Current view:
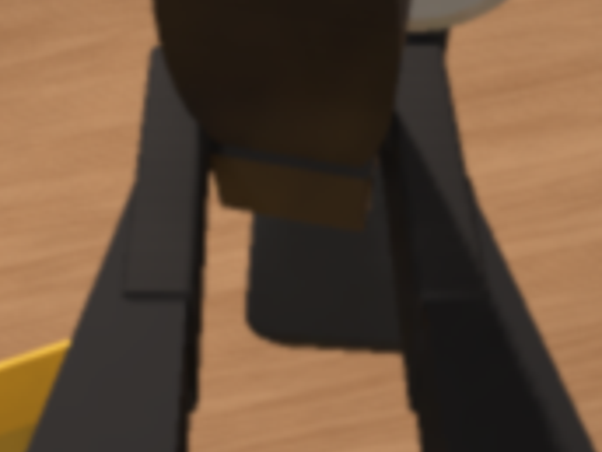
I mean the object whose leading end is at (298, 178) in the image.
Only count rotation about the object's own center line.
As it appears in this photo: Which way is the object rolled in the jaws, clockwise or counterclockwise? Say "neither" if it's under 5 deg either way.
clockwise
